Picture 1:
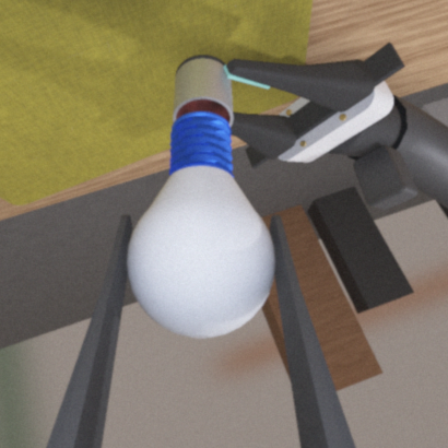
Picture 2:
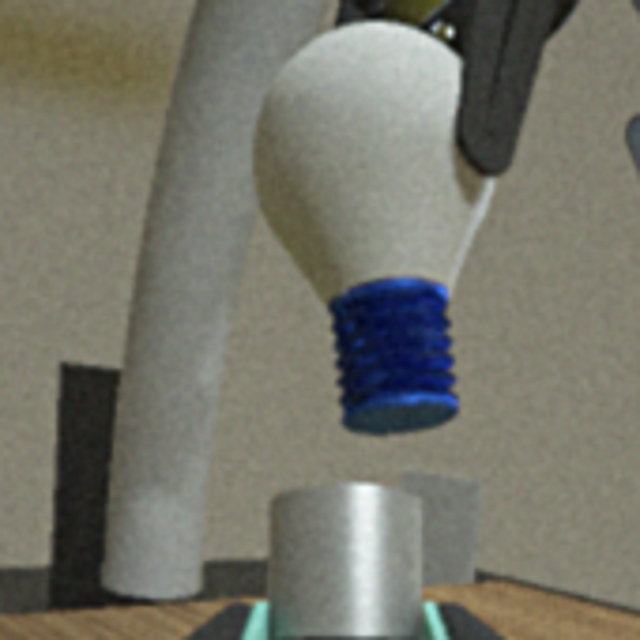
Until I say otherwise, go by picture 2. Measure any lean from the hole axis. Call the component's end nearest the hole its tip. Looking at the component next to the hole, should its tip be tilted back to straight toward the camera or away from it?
Its tip should be tilted back toward the camera.
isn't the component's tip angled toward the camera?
no
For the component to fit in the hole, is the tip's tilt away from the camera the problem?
Yes
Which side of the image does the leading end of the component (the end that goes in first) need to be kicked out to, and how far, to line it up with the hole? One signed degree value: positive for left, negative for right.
5.3°
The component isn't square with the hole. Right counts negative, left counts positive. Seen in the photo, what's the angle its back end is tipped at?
5.3°
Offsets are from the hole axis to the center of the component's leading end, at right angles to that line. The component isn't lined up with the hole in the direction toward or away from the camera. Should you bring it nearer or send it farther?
Nearer
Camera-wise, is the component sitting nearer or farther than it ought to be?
farther
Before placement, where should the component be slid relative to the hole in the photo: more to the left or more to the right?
It should be slid more to the left.
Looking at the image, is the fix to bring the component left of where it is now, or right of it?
The fix is to bring it left.
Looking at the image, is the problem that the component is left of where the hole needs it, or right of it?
It's right of it.
